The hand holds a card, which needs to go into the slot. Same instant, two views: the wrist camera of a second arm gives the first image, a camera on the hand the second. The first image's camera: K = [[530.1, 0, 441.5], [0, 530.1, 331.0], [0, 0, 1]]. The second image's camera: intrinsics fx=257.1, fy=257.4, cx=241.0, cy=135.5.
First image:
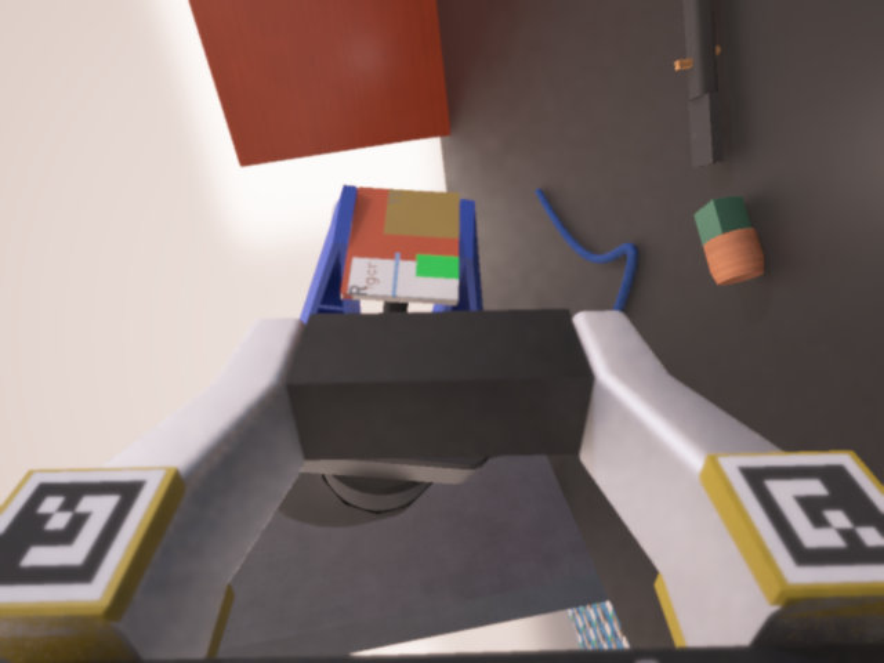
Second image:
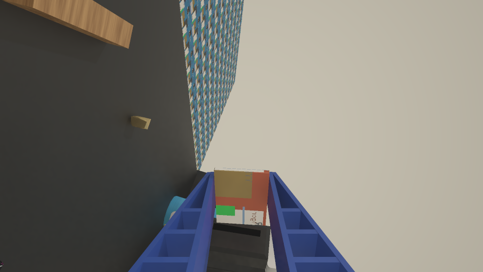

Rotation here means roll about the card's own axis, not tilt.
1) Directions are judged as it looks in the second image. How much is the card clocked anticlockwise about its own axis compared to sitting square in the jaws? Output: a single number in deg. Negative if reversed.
-4

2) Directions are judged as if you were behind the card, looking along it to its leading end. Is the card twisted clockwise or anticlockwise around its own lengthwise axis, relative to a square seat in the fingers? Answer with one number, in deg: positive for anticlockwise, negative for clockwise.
-4

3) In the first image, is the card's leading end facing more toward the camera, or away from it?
toward

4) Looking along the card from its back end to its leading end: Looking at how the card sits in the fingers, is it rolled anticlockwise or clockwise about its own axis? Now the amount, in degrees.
clockwise, 4°

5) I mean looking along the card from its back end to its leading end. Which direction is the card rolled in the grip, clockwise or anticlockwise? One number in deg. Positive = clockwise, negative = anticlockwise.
4
